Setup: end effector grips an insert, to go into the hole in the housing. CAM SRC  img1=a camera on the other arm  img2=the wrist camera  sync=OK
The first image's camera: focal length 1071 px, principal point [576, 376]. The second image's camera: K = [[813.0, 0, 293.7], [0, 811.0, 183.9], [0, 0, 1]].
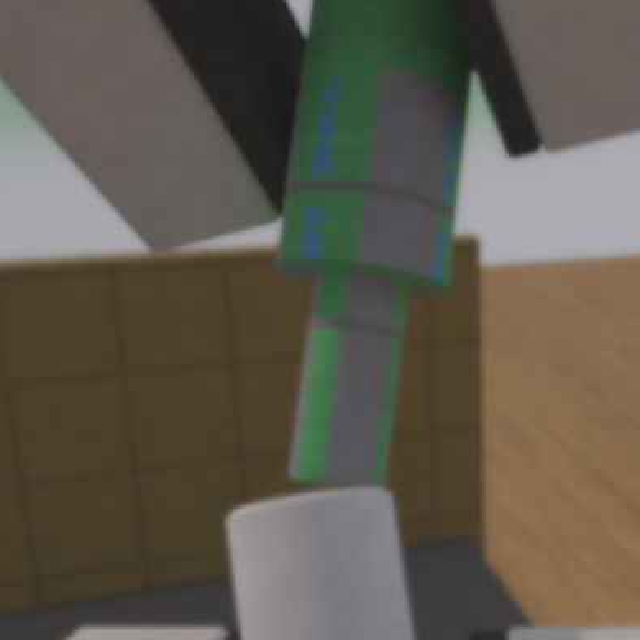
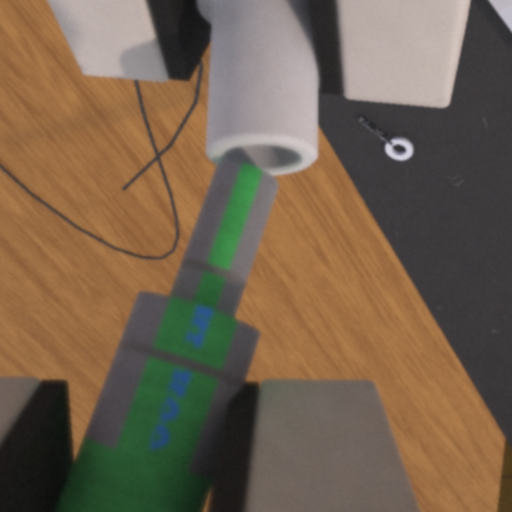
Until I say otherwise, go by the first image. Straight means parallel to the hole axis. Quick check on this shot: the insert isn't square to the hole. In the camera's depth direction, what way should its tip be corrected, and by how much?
Toward the camera, 8°
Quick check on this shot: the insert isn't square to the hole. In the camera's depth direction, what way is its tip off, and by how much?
Away from the camera, 8°
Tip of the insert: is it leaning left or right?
Left.
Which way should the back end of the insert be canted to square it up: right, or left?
It should be canted left.
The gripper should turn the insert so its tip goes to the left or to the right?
So the tip goes to the right.
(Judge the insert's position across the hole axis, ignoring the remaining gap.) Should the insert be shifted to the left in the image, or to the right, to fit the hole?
It should be shifted to the left.
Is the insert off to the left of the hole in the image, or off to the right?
It's off to the right.
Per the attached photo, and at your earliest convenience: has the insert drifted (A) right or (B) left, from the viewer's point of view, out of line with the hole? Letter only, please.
A
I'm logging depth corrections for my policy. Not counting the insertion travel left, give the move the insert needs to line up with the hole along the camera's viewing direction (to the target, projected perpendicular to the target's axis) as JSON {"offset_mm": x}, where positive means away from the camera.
{"offset_mm": -1}
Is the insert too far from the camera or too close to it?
Too far from the camera, by 1 mm.
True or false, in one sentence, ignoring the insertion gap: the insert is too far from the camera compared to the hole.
True, it is too far from the camera.
